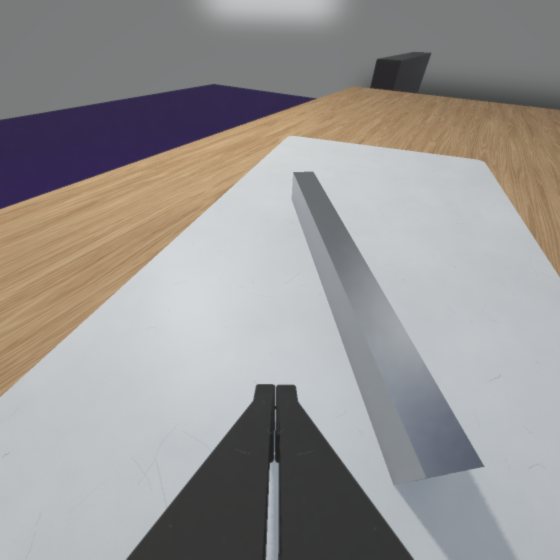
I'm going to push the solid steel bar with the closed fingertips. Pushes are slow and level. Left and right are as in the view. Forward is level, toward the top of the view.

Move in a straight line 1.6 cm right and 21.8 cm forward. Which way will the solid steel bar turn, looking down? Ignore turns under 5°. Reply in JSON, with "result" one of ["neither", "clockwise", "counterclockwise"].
{"result": "neither"}

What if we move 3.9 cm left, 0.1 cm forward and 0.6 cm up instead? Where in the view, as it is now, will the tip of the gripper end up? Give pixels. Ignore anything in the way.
[192, 388]

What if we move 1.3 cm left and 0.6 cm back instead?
[246, 409]
